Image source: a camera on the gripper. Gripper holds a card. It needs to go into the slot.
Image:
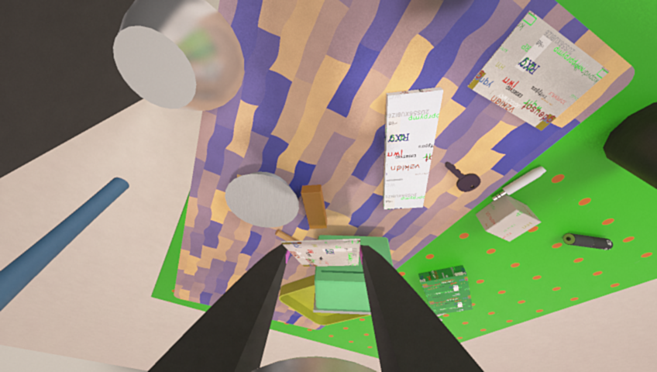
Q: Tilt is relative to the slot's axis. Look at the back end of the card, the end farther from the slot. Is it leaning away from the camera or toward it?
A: Toward it
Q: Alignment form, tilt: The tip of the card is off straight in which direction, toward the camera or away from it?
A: The tip is off straight by 21.9° away from the camera.
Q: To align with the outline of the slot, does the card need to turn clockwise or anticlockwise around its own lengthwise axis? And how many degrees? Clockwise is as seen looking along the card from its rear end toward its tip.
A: 1.4° clockwise
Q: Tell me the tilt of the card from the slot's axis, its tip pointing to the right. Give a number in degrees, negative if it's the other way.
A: 3.7
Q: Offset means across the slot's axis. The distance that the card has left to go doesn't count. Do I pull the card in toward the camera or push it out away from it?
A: Push it out away from the camera, 4.4 mm.
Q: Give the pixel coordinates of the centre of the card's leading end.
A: (330, 265)
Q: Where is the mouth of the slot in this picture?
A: (347, 272)
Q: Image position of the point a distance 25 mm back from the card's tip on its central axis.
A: (328, 260)
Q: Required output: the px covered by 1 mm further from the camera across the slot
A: 0.9
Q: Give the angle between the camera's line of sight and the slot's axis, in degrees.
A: 31.2
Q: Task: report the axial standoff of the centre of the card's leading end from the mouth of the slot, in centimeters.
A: 1.64
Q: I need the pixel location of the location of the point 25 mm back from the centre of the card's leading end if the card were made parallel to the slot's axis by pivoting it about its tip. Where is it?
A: (331, 250)
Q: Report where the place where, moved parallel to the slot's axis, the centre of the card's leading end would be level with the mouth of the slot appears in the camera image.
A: (330, 274)
